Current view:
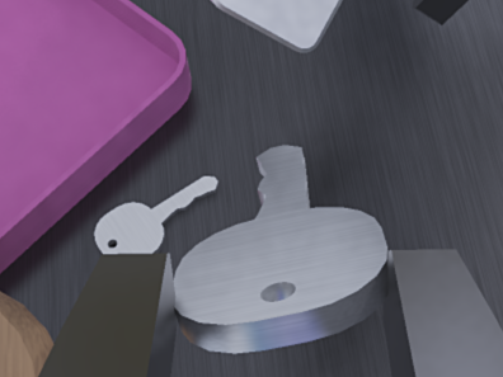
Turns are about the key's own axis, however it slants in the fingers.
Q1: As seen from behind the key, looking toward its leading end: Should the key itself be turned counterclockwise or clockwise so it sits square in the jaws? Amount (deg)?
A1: clockwise, 12°
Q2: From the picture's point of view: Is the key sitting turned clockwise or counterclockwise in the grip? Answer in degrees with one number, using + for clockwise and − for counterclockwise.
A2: -12
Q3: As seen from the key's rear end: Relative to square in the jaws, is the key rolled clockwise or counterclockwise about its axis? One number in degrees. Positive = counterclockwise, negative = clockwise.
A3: +12
